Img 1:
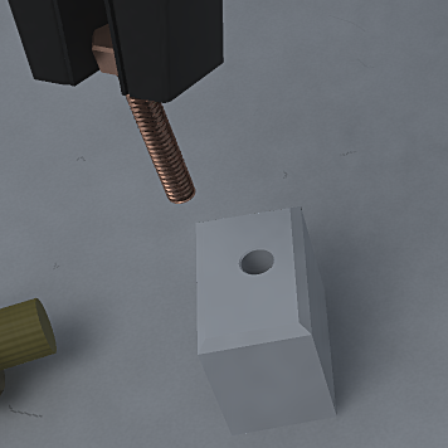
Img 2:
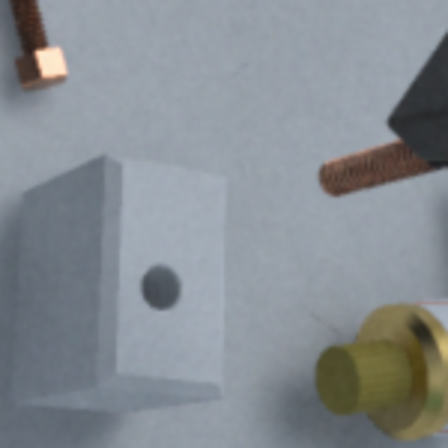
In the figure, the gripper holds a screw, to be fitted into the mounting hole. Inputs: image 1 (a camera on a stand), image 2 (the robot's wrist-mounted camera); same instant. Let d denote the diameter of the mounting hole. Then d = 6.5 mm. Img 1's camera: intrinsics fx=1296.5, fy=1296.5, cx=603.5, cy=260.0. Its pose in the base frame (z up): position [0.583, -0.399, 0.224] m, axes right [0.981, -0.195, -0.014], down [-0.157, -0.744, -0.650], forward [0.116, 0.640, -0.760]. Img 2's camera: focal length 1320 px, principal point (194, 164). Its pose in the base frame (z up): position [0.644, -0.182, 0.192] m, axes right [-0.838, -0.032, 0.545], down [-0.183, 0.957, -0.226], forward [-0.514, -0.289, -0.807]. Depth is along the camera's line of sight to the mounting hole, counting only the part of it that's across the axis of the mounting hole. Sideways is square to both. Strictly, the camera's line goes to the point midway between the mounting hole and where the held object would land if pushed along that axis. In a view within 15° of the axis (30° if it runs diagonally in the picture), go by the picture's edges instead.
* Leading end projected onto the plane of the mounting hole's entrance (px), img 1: (224, 307)
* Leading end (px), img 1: (181, 194)
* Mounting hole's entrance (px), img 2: (161, 287)
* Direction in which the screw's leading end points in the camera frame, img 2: [-0.56, 0.19, 0.80]
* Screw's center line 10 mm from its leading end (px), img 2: (383, 164)
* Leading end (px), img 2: (331, 179)
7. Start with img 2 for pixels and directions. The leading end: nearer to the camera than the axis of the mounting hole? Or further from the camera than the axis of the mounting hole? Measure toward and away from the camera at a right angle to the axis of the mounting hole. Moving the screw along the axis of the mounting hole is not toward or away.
Further
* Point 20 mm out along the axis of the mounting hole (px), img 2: (240, 265)
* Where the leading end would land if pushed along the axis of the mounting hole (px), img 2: (200, 224)
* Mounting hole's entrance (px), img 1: (257, 260)
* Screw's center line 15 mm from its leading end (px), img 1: (156, 130)
